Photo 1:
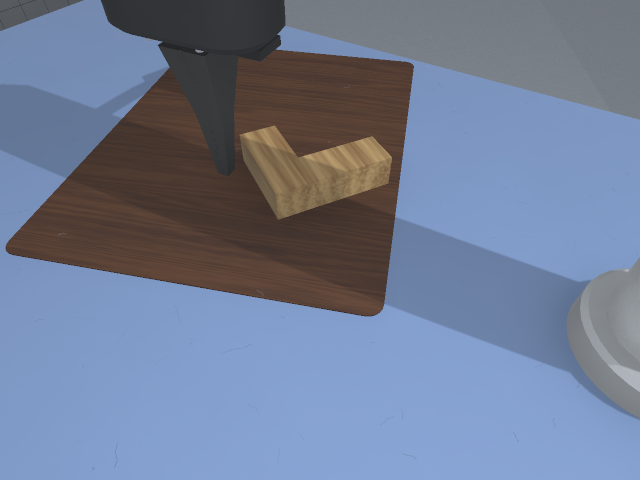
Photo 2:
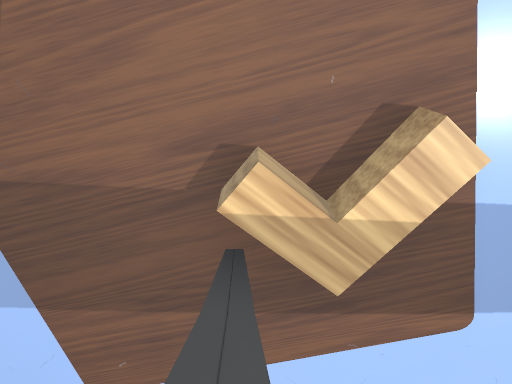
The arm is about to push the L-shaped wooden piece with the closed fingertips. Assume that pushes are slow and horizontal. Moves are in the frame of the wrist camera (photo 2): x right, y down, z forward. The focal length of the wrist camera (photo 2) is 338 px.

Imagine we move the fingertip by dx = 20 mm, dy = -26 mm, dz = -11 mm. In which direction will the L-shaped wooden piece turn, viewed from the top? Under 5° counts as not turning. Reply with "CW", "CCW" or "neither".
CW
